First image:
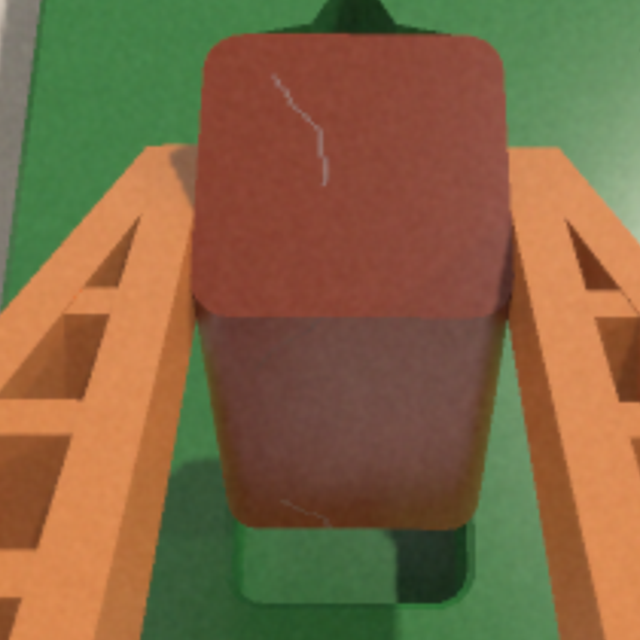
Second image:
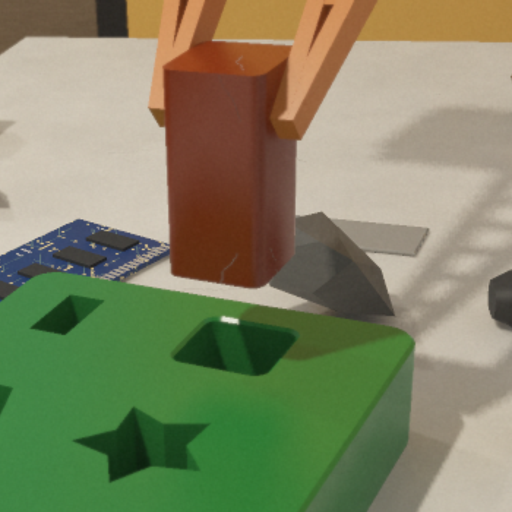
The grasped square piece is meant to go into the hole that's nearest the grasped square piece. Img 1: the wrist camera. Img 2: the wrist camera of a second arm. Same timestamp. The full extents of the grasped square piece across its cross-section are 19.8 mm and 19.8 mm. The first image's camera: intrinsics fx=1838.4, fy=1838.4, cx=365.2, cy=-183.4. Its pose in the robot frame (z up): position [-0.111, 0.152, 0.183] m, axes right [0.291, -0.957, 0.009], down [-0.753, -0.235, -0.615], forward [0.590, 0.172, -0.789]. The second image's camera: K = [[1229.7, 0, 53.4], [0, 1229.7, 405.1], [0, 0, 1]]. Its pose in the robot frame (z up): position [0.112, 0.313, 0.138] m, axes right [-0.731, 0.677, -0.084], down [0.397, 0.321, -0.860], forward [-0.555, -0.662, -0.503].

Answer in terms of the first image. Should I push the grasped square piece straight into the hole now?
Yes. It's lined up and straight, so slide it straight in.
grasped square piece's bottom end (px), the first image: (353, 403)
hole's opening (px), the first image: (350, 480)
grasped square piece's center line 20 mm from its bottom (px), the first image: (353, 301)
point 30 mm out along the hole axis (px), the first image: (351, 349)
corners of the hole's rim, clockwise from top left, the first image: (240, 367), (461, 368), (469, 601), (229, 600)
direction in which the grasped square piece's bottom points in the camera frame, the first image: [0.00, 0.62, 0.79]
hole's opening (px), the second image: (235, 344)
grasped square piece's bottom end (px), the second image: (232, 262)
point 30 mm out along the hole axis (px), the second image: (233, 206)
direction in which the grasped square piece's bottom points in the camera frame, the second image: [0.08, 0.86, 0.51]
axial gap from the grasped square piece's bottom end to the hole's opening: 18 mm
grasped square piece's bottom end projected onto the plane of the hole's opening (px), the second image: (233, 344)
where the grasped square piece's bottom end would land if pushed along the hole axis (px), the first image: (352, 478)
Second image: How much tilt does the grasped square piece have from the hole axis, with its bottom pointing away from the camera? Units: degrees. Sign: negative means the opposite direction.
0.4
